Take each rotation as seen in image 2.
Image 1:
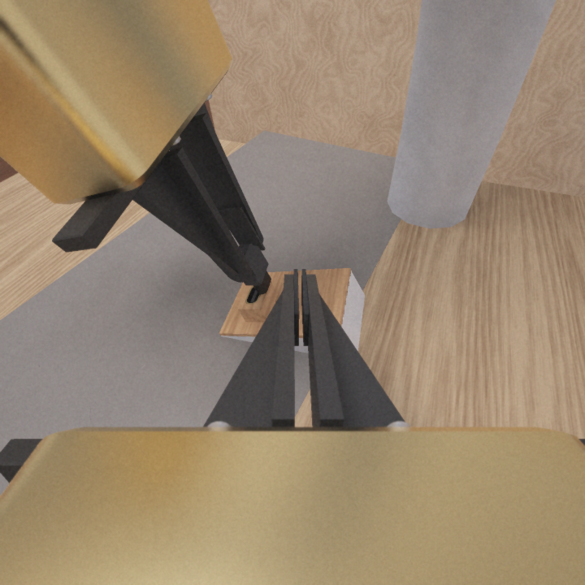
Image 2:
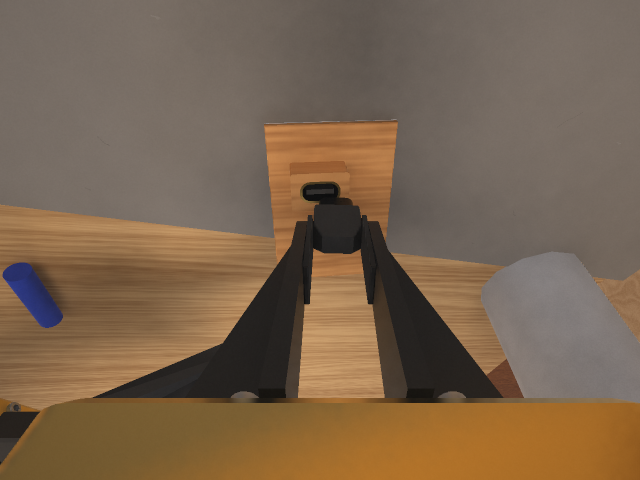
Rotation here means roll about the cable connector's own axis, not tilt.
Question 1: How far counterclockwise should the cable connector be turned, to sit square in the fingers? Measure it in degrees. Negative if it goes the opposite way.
2
